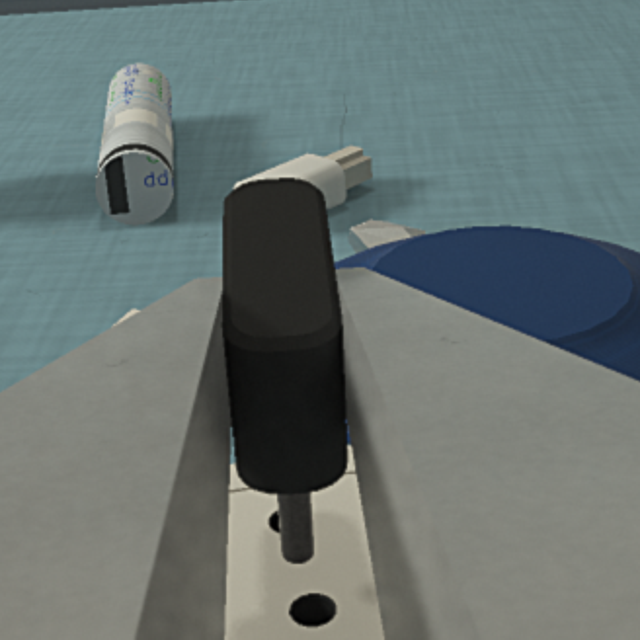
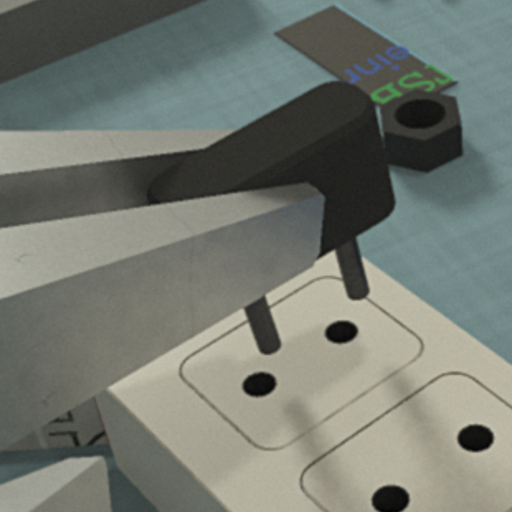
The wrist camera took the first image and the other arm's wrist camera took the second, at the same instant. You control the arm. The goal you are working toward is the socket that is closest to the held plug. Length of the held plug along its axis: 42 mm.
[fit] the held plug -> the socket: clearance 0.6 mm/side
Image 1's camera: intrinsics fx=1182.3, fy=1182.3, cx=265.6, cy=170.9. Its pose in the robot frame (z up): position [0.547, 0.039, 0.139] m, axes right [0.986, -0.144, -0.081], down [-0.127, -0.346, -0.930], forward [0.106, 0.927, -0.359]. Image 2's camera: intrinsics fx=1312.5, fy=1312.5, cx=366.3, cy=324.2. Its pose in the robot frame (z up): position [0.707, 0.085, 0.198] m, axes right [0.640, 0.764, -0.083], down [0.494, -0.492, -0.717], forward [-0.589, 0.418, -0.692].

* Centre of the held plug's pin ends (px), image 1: (294, 503)
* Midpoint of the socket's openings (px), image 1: (300, 562)
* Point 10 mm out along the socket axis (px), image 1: (295, 503)
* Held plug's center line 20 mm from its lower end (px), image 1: (286, 389)
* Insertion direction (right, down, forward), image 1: [0.08, 0.93, 0.36]
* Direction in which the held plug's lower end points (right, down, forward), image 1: [0.06, 0.88, 0.47]
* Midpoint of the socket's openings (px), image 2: (301, 357)
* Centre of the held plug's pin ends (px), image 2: (314, 320)
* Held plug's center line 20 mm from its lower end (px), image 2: (290, 242)
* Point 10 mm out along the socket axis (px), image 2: (294, 318)
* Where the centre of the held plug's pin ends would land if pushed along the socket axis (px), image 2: (319, 347)
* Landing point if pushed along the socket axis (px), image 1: (298, 544)

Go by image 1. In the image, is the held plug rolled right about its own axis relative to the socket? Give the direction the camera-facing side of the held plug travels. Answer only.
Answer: No

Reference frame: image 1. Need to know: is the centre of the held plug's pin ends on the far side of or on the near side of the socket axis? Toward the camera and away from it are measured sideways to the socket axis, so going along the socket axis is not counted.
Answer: Far side

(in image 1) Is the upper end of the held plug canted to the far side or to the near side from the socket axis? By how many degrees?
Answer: 6.8° to the near side

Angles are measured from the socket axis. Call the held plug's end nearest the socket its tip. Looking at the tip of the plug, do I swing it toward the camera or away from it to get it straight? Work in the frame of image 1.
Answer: Toward

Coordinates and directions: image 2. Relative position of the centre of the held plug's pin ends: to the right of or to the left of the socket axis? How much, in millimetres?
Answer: 3.5 mm right
